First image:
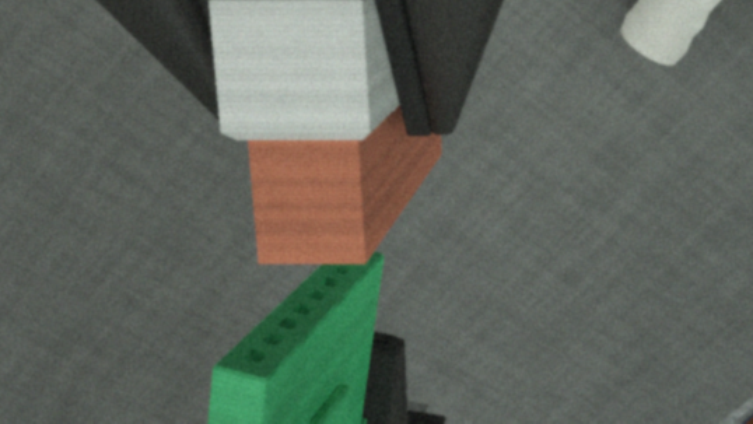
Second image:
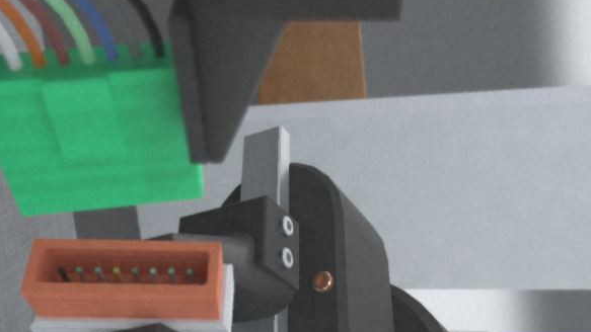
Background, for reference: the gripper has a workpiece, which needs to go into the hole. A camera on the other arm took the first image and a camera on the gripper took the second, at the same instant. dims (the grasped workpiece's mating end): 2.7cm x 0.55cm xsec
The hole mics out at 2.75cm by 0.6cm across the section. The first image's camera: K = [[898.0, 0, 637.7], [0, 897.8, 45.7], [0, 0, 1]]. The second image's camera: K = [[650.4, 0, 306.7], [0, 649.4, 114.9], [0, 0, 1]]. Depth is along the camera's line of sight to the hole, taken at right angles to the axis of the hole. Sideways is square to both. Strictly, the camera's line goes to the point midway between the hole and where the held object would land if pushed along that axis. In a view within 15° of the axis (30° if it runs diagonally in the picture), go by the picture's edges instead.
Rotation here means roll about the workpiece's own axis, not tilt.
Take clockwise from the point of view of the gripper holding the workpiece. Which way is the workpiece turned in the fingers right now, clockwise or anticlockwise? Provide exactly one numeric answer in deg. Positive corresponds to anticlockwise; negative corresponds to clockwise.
8
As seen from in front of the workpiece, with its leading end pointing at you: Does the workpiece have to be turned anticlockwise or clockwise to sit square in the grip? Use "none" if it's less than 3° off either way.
Anticlockwise
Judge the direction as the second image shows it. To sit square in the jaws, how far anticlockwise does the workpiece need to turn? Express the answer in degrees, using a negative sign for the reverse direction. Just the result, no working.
-8
